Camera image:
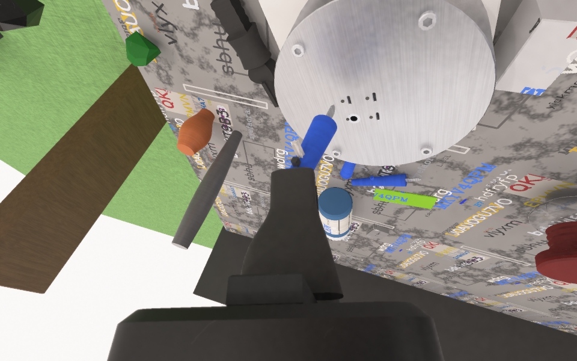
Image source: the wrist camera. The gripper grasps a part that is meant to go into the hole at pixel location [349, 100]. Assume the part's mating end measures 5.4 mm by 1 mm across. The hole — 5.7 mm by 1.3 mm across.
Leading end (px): (334, 106)
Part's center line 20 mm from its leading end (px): (321, 131)
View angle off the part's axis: 44°
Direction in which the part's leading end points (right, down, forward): [0.41, -0.78, 0.46]
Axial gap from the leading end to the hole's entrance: 10.8 mm
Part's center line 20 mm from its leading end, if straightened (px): (326, 133)
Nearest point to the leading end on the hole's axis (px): (345, 113)
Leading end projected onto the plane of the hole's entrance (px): (338, 93)
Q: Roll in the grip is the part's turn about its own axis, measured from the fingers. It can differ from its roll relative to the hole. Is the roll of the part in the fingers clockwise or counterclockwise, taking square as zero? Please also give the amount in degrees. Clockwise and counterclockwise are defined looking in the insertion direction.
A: Can't tell exactly from this view: somewhere between 9° counterclockwise and 40° counterclockwise. I'd look again from closer, or from another side.
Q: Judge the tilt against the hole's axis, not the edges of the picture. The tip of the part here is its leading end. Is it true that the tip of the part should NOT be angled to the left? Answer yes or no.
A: no
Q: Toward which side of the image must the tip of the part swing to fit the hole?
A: Left
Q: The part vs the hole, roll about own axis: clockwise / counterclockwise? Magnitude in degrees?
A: Hard to tell from this view: somewhere between 11° clockwise and 21° counterclockwise. A closer look or another angle would help.
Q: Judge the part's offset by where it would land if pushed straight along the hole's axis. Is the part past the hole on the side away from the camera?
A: No
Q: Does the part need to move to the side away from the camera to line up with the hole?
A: Yes
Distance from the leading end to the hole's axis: 7.6 mm
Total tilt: 8°
